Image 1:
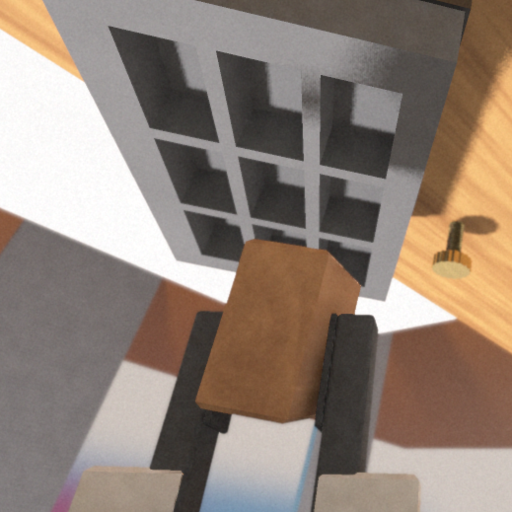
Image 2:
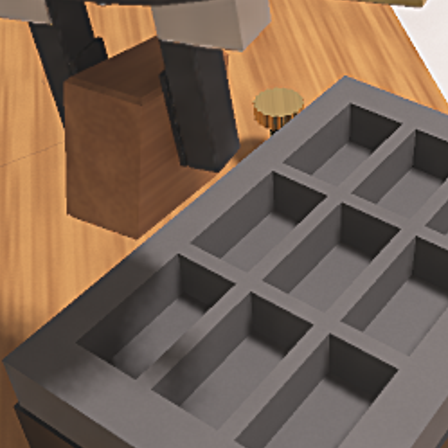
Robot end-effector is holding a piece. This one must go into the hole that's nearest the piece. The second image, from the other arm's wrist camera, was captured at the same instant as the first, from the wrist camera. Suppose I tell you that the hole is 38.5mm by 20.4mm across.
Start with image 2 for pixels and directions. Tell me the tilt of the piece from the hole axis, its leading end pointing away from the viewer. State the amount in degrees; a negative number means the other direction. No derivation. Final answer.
-9
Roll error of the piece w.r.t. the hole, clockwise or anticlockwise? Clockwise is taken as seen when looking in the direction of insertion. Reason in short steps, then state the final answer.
Across its leading end, its midline runs from (117,186) to (177,206)
Matched to the hole, that would run from (122,183) to (173,209)
So it's rolled about 11° anticlockwise
Answer: anticlockwise
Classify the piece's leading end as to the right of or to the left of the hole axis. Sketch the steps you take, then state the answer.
Leading end at (147,196), hole at (158,312)
Gap along the axis ≈ 39.1 mm
Pushed straight in, it lands at (167,311)
Its miss has a component of 9.7 px to the right
Scale that way ≈ 3.97 px/mm
Offset = 9.7 / 3.97 = 2.4 mm
Answer: right
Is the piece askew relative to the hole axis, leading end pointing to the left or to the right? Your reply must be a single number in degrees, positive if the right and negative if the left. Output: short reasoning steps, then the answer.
Leading end at (147,196)
30 mm back along its center line: (151,71)
If it were straight, that would be at (127,84)
The difference has a component of 27.1 px to the right
At about 4.95 px/mm, that's 27.1 / 4.95 = 5.5 mm
Its rear end leans asin(5.5 / 30) = 11° that way, so its leading end points to the left
Answer: -11
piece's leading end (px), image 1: (311,262)
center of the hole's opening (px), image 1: (356,132)
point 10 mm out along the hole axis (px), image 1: (348,161)
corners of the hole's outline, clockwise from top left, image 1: (320,74), (402,93), (385,179), (319,164)
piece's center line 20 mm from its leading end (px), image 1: (288,352)
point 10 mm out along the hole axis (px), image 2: (153,285)
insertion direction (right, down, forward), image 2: [-0.01, 0.72, 0.69]
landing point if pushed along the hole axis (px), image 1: (350,135)
